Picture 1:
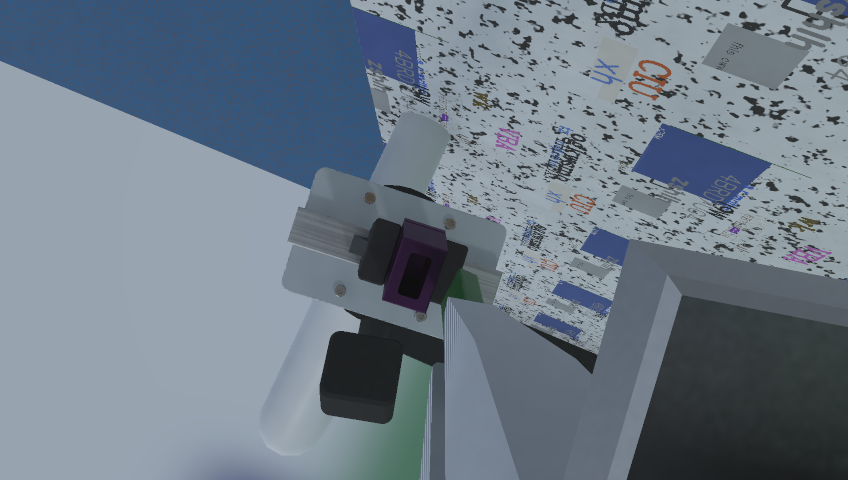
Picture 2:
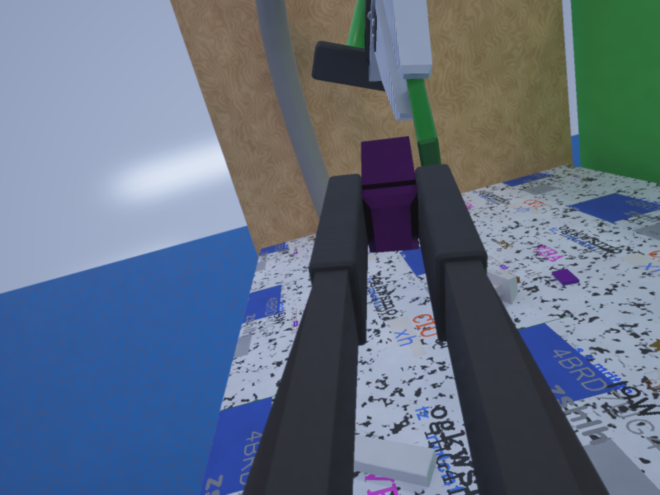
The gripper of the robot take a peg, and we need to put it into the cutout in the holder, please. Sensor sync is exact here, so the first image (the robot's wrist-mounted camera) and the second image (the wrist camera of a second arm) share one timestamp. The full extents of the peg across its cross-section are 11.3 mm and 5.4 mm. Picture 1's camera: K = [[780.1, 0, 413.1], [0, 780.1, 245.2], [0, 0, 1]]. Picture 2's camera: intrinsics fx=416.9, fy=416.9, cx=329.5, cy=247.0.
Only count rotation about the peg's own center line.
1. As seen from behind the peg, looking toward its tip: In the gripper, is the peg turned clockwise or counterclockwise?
Clockwise

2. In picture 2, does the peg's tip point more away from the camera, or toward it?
Toward
